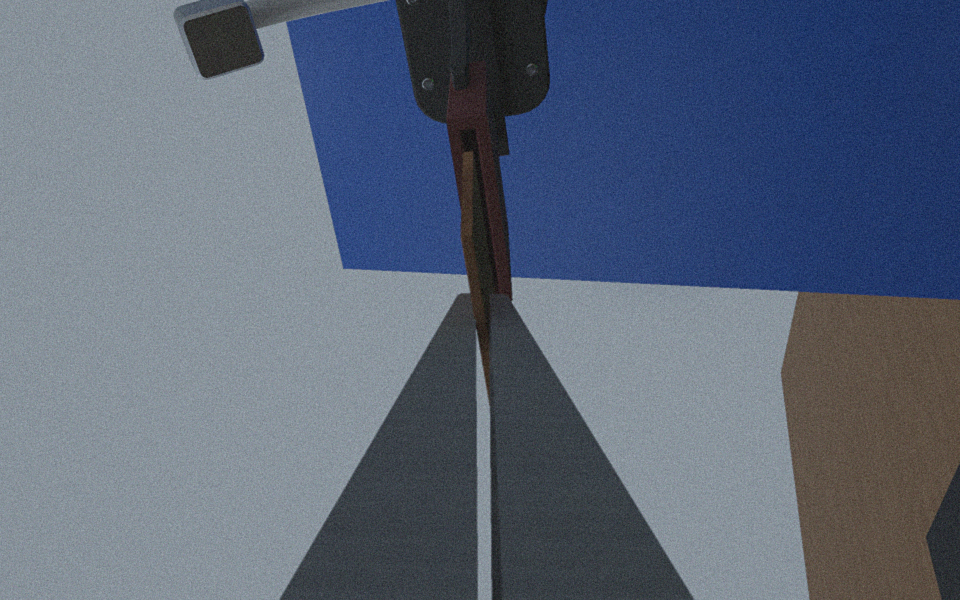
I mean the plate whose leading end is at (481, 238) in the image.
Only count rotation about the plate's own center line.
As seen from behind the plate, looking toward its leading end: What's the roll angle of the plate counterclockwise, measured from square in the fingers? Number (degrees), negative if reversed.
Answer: 10
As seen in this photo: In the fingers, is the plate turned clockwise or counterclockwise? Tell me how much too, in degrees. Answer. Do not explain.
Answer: counterclockwise, 10°
